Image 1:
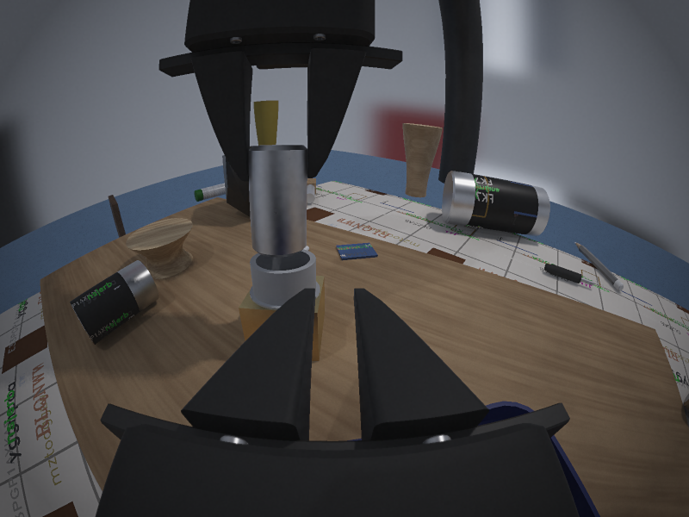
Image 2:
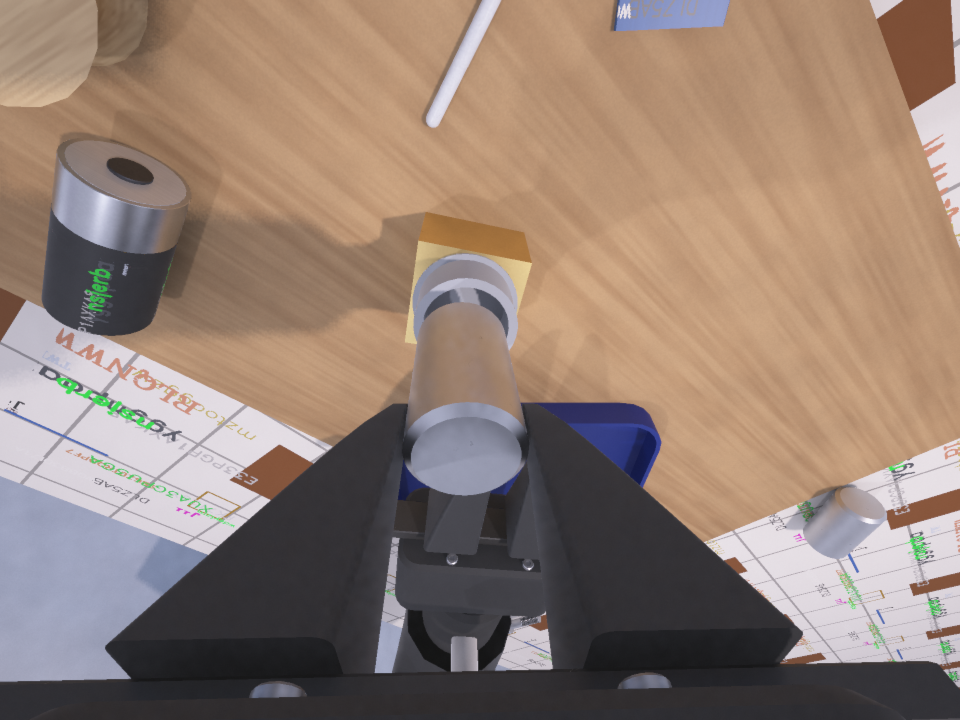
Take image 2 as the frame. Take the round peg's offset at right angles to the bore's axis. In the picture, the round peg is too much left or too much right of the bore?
Too much left
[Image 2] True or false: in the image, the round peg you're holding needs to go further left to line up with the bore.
False
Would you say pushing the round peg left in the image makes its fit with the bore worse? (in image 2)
Yes
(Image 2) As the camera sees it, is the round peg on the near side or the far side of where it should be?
the far side
